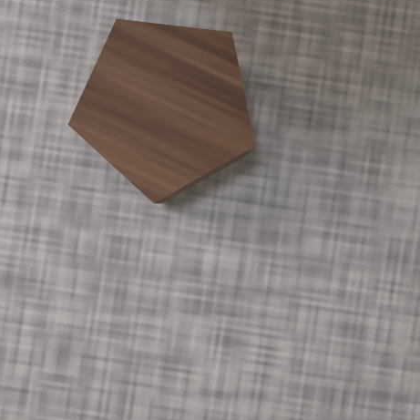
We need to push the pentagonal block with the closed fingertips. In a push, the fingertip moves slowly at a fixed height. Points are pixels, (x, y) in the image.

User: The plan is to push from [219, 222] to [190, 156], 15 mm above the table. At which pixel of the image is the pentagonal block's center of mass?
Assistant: [168, 113]

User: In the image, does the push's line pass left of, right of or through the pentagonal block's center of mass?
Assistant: Through it

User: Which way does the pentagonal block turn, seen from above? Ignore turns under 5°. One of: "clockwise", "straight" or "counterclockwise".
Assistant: straight
